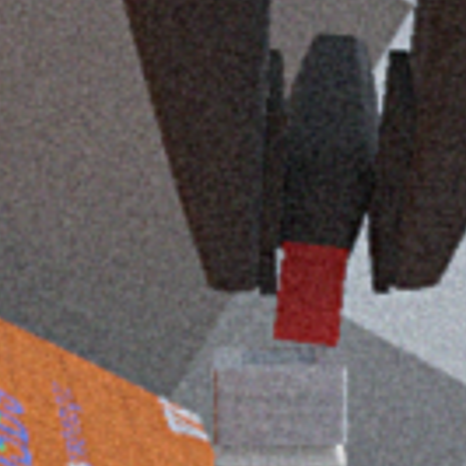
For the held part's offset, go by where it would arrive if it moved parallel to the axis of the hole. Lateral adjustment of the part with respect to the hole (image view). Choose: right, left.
Left

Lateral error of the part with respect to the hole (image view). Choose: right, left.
Right

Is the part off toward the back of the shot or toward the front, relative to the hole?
Toward the back

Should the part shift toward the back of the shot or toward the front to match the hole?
Toward the front

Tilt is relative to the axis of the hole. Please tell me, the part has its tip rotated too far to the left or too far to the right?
Too far to the left.

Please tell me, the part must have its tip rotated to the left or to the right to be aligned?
To the right.

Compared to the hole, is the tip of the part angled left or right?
Left.
